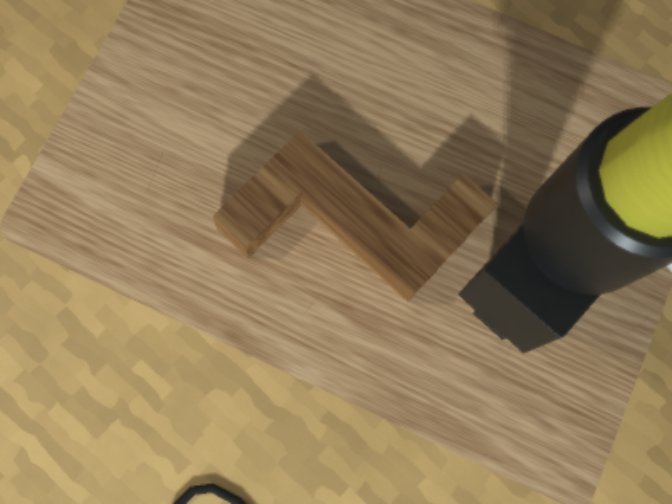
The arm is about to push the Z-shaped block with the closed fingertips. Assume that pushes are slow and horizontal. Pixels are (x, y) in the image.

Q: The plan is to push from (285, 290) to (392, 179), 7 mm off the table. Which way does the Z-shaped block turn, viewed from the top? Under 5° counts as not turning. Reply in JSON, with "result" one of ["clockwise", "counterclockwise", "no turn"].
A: {"result": "no turn"}
